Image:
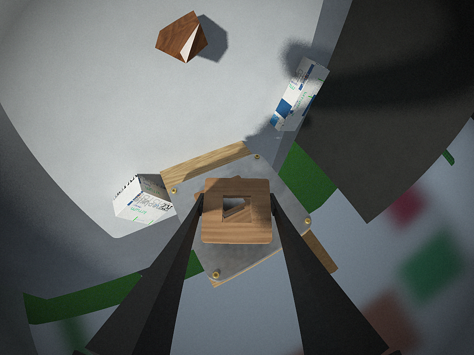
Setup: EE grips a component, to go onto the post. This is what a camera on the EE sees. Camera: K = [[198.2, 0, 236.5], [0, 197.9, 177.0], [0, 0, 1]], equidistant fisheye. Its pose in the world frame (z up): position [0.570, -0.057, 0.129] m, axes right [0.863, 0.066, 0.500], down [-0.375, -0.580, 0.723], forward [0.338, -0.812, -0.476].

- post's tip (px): [229, 197]
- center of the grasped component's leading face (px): [236, 211]
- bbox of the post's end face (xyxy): [214, 184, 245, 211]
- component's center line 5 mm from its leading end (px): [236, 208]
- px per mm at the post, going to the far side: 1.2
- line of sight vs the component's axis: 17.6°
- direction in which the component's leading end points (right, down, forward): [-0.02, 0.46, 0.89]
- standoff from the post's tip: 10 mm
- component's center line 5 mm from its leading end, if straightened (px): [237, 207]
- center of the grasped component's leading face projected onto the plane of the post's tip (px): [235, 217]
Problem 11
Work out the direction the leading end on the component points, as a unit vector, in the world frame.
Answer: [0.11, -0.99, -0.10]
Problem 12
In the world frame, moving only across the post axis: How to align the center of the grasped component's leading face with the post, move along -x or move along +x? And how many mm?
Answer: 4 mm +x
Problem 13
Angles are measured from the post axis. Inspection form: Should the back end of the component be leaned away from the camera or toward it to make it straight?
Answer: The back end should be leaned 8.4° away from the camera.
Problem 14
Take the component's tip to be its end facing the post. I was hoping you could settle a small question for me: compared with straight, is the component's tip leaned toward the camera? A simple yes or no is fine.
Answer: No
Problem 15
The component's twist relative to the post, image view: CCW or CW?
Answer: CW
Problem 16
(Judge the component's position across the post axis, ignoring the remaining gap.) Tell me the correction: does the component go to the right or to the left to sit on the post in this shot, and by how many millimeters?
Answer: To the left, 6 millimeters
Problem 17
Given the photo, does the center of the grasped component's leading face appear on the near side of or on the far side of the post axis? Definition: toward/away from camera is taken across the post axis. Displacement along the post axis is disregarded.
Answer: near side
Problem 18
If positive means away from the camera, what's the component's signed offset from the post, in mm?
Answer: -15 mm
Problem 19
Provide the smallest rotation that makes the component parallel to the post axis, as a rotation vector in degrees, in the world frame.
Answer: [-6, 0, -6]
